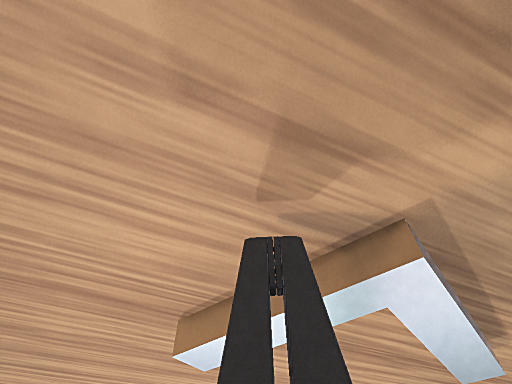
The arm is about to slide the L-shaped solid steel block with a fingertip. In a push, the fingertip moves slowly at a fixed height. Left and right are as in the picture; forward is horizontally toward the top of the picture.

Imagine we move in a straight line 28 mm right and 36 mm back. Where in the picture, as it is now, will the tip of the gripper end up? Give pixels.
(342, 302)

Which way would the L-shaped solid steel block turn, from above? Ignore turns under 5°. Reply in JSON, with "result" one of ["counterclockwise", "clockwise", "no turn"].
{"result": "no turn"}

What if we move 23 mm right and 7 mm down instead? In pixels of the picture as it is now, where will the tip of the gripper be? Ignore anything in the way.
(341, 222)
